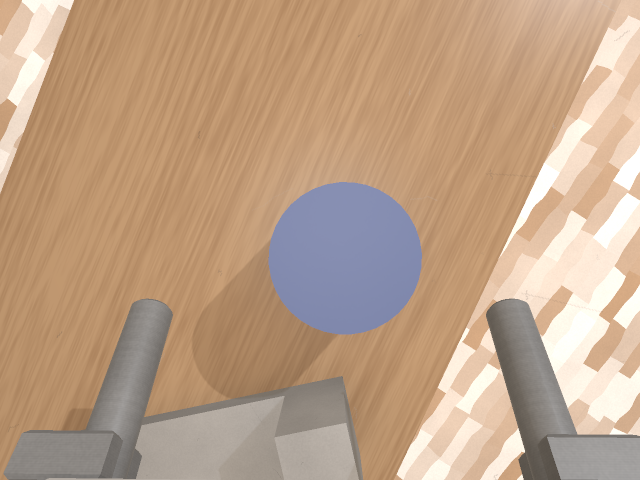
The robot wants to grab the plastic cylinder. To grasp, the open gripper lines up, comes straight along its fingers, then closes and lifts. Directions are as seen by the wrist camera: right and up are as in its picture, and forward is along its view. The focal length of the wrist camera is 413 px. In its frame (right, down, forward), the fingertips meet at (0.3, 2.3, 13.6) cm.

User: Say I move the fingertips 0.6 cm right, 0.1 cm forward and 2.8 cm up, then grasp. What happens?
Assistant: The fingers miss it, and close on air.

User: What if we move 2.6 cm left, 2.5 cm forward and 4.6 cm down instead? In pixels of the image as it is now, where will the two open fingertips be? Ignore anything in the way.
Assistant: (128, 414) and (392, 416)

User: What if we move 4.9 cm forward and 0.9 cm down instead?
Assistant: (211, 310) and (442, 310)

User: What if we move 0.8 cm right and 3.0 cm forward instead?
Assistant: (218, 296) and (475, 296)

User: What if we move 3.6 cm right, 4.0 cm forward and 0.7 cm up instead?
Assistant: (290, 277) and (534, 277)
